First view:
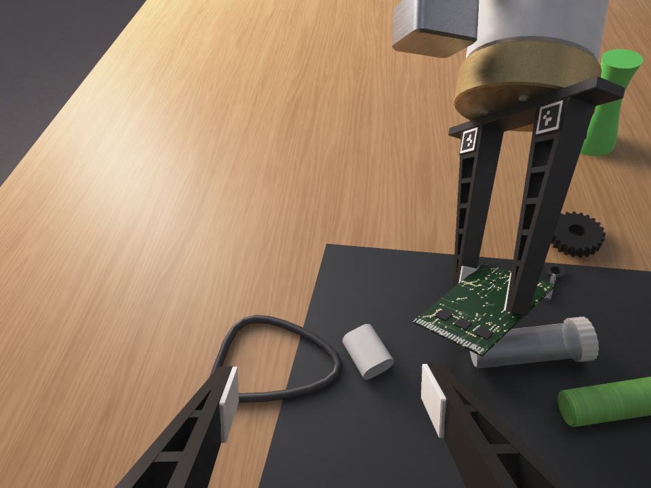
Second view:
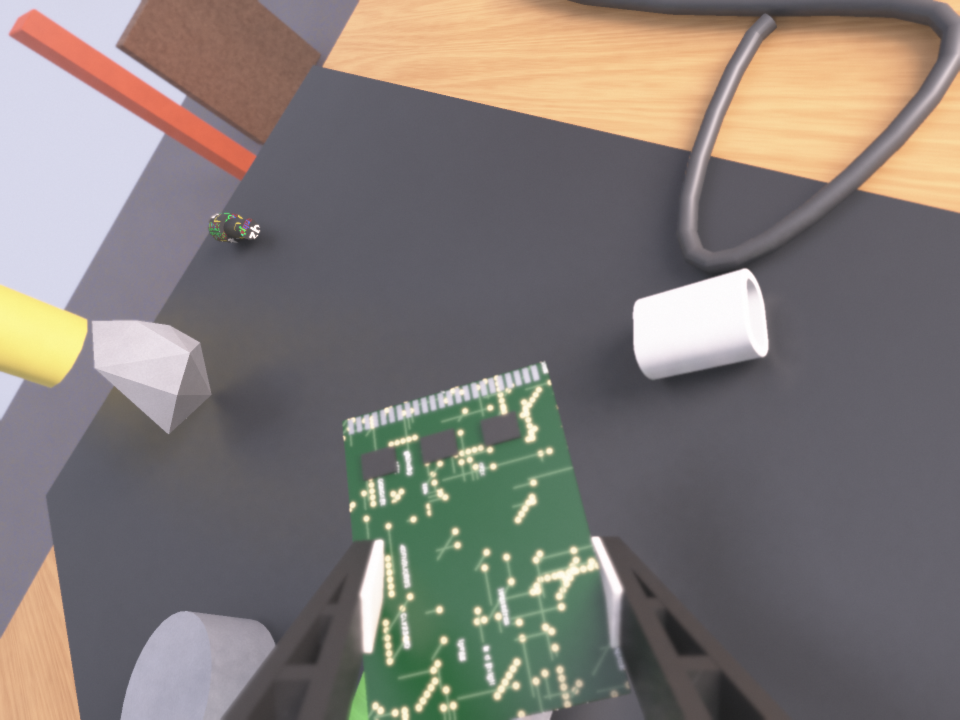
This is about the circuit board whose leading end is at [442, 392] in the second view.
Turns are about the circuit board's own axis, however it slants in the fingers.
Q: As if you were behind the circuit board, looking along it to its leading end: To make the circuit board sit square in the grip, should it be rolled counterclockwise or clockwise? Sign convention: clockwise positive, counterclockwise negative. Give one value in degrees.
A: +17
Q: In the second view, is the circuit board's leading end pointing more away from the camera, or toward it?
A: Away
